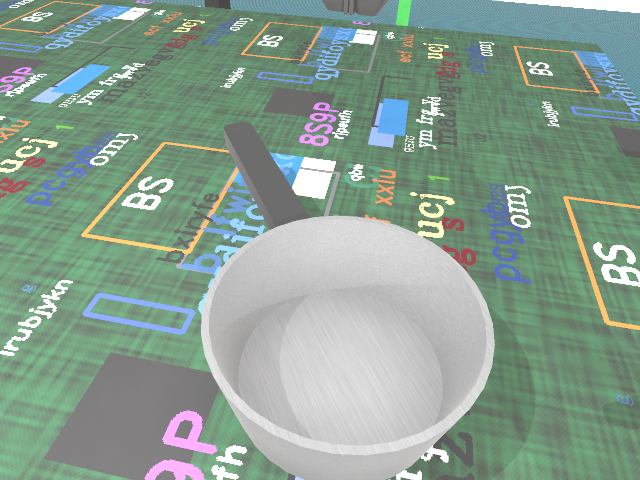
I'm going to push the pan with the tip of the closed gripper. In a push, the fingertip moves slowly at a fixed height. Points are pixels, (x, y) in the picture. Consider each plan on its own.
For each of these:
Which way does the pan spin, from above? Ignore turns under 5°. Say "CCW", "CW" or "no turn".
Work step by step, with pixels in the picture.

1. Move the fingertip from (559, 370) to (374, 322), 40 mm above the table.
Center of mass: (335, 336)
Looking along the push, its line passes 2 mm right of the center of mass.
That leaves almost no lever to turn it.
Answer: no turn

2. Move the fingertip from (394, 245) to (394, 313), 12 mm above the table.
Center of mass: (335, 336)
Looking along the push, its line passes 34 mm left of the center of mass.
Pushing on the left turns it clockwise.
Answer: CW

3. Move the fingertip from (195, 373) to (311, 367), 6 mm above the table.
Center of mass: (335, 336)
Looking along the push, its line passes 9 mm right of the center of mass.
Pushing on the right turns it counterclockwise.
Answer: CCW

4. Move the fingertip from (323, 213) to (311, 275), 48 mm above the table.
Center of mass: (335, 336)
Looking along the push, its line passes 16 mm right of the center of mass.
Pushing on the right turns it counterclockwise.
Answer: CCW

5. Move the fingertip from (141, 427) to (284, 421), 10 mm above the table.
Center of mass: (335, 336)
Looking along the push, its line passes 41 mm right of the center of mass.
Pushing on the right turns it counterclockwise.
Answer: CCW
